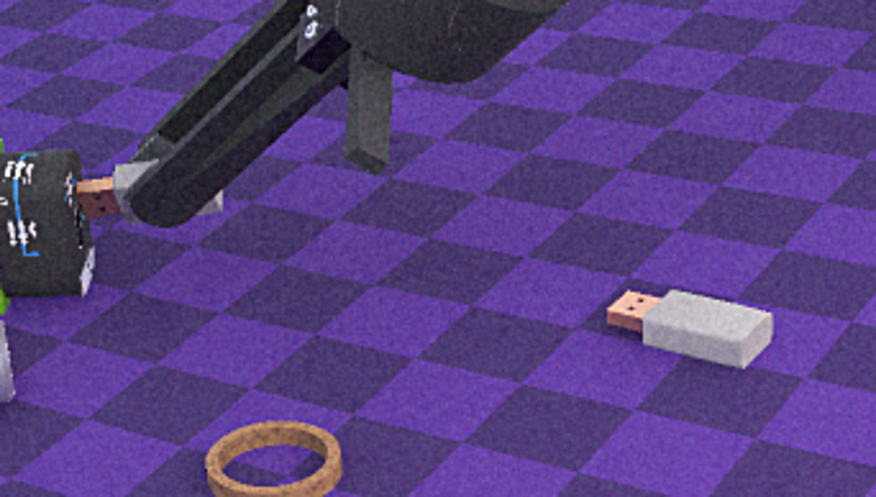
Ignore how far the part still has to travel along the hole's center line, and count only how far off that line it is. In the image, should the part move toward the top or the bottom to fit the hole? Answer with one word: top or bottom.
bottom
